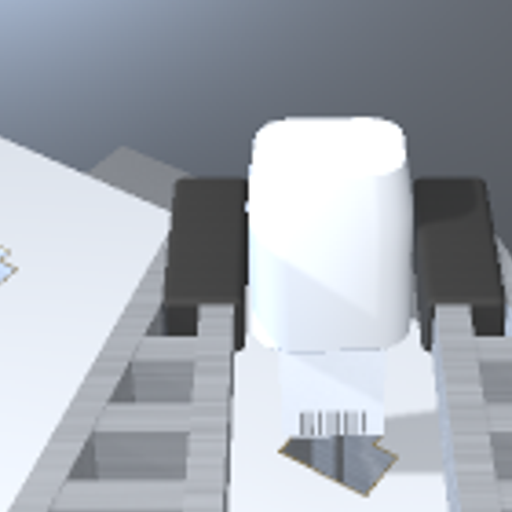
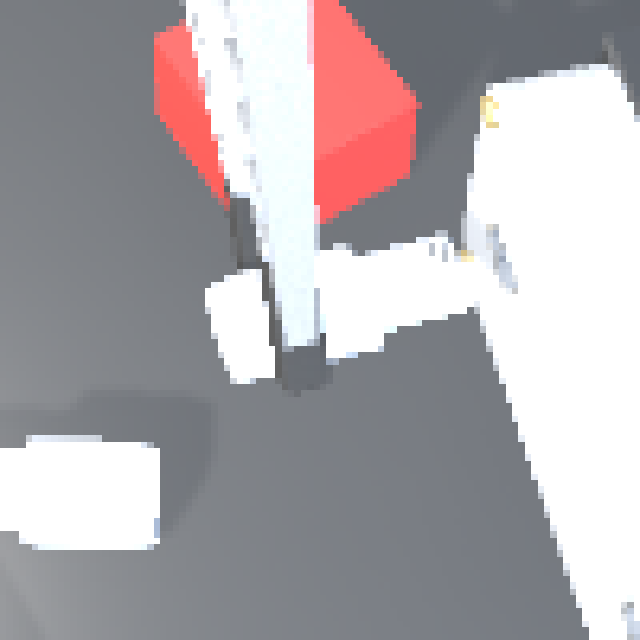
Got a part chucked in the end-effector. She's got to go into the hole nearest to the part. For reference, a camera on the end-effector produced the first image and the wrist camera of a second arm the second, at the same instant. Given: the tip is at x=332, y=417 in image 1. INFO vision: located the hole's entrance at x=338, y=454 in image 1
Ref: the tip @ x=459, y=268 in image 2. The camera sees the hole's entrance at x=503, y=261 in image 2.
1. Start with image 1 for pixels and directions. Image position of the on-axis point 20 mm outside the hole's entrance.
x=340, y=332

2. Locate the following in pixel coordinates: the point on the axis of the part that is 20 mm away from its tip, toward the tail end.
x=331, y=282

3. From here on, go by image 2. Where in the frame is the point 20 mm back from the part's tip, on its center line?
x=333, y=303

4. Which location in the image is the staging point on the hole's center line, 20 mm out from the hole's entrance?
x=376, y=288

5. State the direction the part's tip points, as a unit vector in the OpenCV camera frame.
[0.96, -0.25, 0.11]

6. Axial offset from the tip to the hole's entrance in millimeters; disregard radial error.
7 mm

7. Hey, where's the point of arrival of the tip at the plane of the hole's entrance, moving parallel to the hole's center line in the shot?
x=504, y=259

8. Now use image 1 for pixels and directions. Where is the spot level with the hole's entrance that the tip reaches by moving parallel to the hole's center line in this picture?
x=332, y=458

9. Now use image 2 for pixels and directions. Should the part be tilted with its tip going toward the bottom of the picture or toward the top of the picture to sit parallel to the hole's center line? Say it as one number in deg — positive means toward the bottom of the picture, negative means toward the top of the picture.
3

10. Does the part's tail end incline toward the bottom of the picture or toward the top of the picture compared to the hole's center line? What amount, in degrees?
down, 3 degrees

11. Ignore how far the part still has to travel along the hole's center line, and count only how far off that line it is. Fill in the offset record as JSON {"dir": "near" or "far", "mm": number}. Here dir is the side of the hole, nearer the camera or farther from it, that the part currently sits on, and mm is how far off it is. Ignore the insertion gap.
{"dir": "near", "mm": 1}

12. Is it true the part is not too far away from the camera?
Yes

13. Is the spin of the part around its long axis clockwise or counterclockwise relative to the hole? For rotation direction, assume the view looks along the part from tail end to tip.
counterclockwise
